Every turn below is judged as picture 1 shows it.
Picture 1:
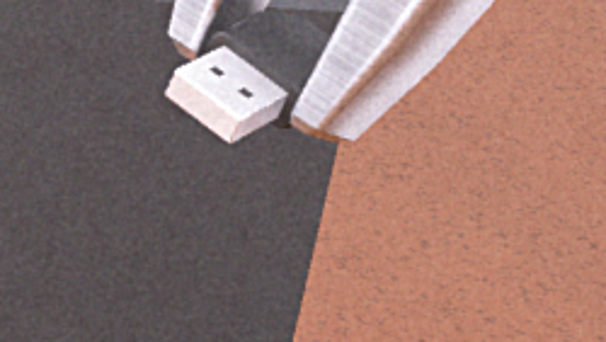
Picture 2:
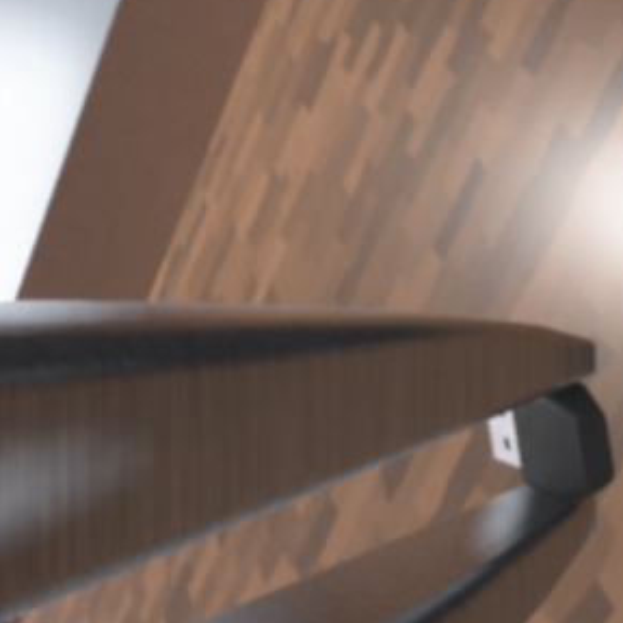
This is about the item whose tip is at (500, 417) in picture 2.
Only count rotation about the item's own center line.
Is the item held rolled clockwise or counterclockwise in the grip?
Clockwise
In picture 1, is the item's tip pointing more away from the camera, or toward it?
Toward
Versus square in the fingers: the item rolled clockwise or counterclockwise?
Clockwise
